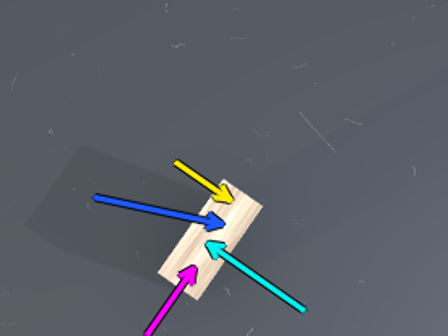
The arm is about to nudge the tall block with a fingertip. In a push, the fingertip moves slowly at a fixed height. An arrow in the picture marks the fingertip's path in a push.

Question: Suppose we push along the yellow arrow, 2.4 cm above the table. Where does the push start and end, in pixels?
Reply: From [176, 162] to [229, 199]

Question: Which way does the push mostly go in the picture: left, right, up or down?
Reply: right

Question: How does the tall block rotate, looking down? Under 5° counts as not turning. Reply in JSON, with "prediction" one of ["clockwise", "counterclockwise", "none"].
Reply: {"prediction": "clockwise"}
